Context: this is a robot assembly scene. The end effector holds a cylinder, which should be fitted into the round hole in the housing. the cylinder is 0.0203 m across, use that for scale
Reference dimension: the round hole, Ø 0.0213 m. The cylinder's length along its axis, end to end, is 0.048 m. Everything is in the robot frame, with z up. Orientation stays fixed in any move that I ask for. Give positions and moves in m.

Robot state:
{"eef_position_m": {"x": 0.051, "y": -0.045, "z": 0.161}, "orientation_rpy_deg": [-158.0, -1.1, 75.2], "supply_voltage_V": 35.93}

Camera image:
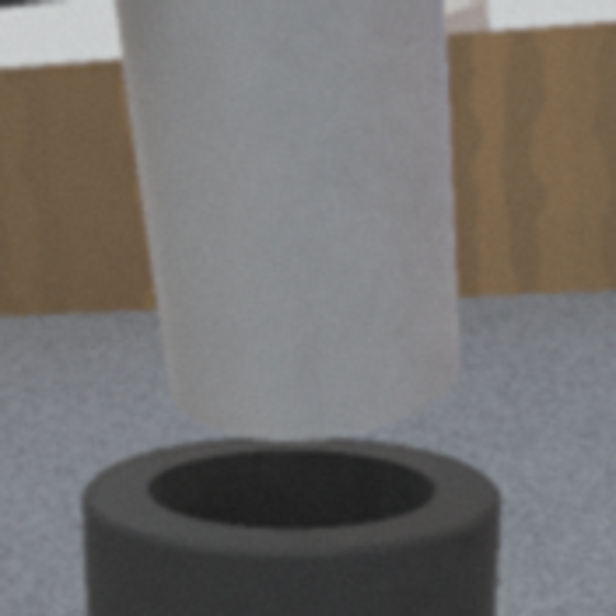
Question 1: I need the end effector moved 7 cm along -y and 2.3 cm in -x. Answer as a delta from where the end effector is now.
{"x": -0.023, "y": -0.070, "z": 0.000}

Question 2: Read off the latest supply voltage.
35.93 V
